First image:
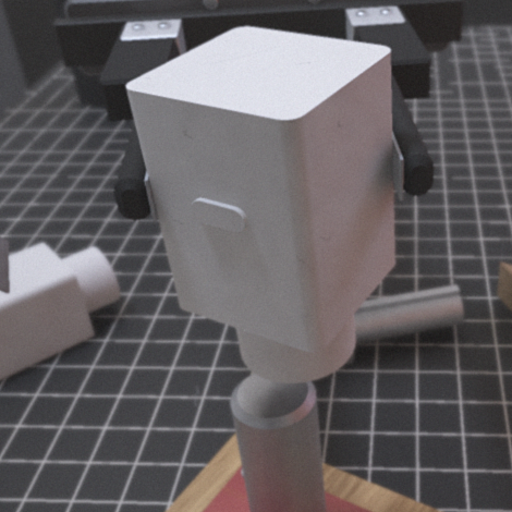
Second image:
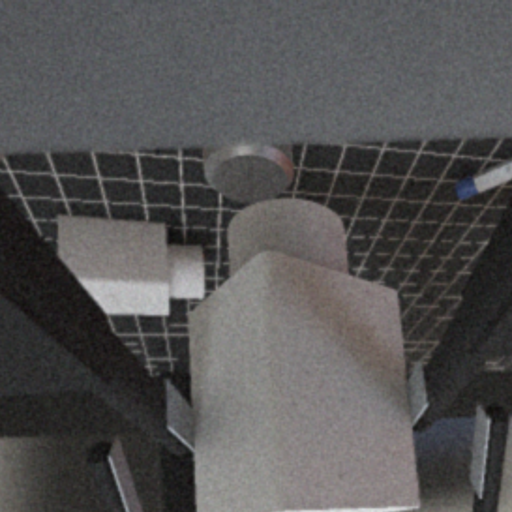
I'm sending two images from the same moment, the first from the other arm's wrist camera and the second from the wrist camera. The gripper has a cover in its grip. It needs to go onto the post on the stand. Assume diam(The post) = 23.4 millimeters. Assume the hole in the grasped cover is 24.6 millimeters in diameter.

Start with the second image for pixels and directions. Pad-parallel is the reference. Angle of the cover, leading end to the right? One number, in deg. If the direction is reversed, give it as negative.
+1
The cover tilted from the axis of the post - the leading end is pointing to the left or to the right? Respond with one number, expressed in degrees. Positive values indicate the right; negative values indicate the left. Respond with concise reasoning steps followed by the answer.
Leading end at [286, 232]
50 mm back along its center line: [300, 419]
If it were straight, that would be at [304, 418]
The difference has a component of 3.8 px to the left
At about 4.09 px/mm, that's 3.8 / 4.09 = 0.9 mm
Its back end leans asin(0.9 / 50) = 1° that way, so its leading end points to the right
Final answer: +1
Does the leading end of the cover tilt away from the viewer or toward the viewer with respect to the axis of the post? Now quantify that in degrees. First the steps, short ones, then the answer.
Leading end at [286, 232]
50 mm back along its center line: [300, 419]
If it were straight, that would be at [304, 418]
The difference has a component of 0.7 px away from the viewer
At about 1.01 px/mm, that's 0.7 / 1.01 = 0.7 mm
Its back end leans asin(0.7 / 50) = 1° that way, so its leading end points toward the viewer
Final answer: toward, 1 degree
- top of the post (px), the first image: [272, 392]
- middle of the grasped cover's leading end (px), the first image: [298, 343]
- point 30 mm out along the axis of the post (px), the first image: [260, 304]
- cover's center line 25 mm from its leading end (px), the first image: [288, 265]
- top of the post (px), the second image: [250, 180]
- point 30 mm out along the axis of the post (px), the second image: [259, 285]
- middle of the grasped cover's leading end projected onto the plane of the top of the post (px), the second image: [281, 178]
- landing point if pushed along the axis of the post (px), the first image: [302, 387]
